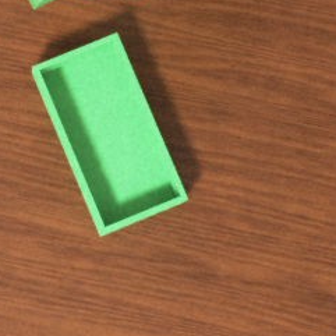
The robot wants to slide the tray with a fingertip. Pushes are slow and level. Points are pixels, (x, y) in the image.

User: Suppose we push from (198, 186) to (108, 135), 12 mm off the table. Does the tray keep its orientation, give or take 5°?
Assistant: No
